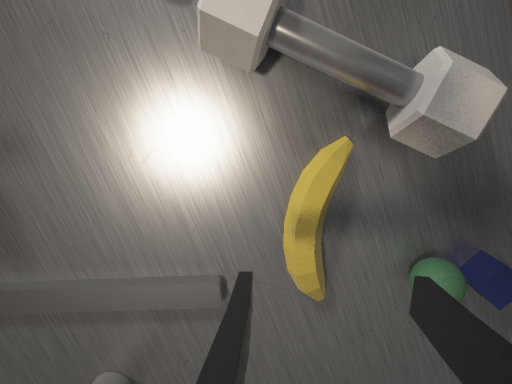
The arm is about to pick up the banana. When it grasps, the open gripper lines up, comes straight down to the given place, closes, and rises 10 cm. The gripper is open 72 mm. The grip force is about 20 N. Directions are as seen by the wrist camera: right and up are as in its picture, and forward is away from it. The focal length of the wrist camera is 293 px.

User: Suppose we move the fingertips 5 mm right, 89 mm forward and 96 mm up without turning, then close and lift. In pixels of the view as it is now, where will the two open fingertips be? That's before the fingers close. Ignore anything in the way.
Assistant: (259, 125) and (355, 126)

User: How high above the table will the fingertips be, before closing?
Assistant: 6 mm

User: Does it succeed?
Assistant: No

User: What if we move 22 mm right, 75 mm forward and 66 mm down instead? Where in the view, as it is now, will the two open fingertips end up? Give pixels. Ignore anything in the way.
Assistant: (284, 348) and (386, 352)
